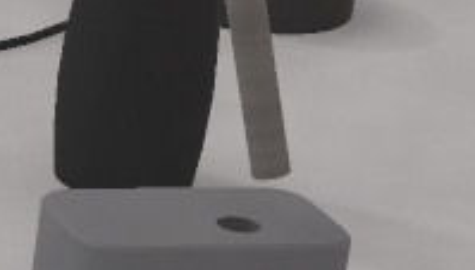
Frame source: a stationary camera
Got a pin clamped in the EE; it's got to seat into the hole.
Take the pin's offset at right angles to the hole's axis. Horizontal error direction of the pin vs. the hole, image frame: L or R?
R
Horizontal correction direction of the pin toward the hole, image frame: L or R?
L
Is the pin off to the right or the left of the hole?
It's off to the right.
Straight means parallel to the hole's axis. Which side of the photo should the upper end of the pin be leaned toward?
The right.
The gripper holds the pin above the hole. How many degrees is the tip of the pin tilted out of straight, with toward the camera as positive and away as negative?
+6°
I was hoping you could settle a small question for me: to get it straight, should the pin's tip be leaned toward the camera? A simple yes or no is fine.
No
